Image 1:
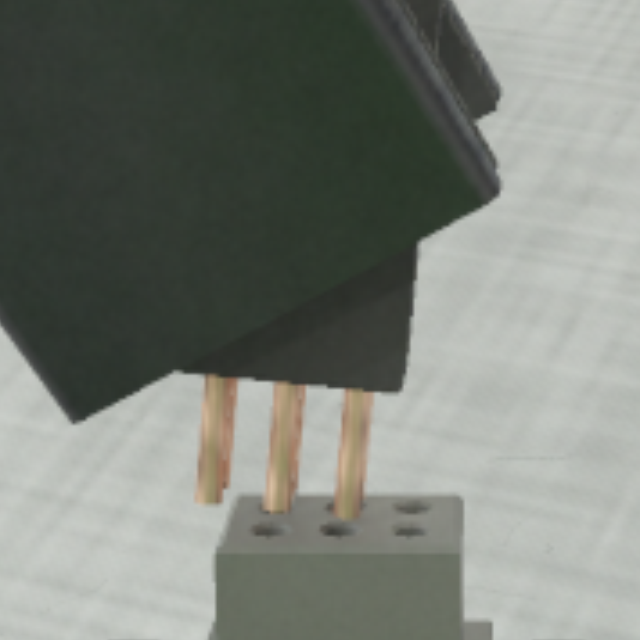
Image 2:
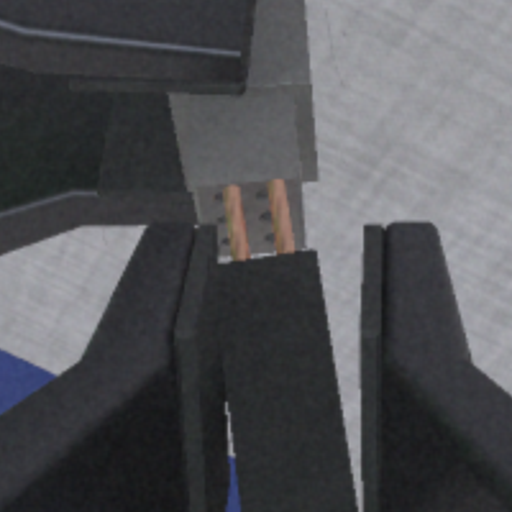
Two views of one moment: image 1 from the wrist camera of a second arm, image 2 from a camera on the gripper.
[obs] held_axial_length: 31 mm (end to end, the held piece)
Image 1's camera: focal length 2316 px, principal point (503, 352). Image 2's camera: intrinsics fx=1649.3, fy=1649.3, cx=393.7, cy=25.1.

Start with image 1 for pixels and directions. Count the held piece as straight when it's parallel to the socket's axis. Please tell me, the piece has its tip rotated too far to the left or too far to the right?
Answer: Too far to the left.
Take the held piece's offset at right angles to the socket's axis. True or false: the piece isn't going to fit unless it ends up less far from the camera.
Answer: True
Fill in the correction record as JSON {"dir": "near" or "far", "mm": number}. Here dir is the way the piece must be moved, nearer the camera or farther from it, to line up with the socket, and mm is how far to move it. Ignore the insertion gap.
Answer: {"dir": "near", "mm": 0.9}
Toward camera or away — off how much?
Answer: 0.9 mm away from the camera.
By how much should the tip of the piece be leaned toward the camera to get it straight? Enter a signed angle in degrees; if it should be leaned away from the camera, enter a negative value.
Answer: -4°
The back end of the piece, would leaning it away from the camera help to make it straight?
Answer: No
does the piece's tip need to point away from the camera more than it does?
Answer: yes
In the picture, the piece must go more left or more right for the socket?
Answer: More right
